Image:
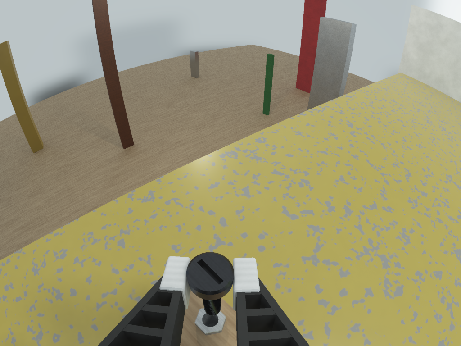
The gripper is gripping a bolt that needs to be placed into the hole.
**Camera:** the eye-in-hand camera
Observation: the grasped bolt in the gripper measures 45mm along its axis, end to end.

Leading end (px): (212, 308)
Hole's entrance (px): (210, 319)
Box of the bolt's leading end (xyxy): [204, 300, 220, 315]
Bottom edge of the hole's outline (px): (210, 327)
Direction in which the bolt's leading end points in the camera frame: [-0.04, 0.74, 0.67]
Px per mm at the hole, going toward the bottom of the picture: 1.8
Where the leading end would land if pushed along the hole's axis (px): (213, 313)

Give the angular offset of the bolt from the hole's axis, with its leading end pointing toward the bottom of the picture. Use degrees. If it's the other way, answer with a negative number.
-2

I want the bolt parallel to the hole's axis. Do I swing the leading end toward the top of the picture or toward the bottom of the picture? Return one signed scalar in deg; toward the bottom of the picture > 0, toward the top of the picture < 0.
+2

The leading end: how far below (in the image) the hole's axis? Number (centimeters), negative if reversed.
-0.32

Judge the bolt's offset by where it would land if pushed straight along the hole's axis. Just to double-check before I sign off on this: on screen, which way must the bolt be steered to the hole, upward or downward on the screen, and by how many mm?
Downward, 3.2 mm

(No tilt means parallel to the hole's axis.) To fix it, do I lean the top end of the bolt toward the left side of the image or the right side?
Left side

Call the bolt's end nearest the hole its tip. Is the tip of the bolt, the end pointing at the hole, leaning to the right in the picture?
No
